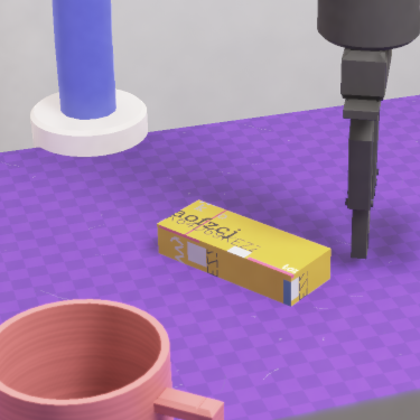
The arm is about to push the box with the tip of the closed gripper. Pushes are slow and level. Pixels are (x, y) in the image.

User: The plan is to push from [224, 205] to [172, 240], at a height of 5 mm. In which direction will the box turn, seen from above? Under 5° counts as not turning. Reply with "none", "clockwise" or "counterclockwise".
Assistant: counterclockwise

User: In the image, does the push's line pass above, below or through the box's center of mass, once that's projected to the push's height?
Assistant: Above it

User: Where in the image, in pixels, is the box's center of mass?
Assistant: [242, 251]

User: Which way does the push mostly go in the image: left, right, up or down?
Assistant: left
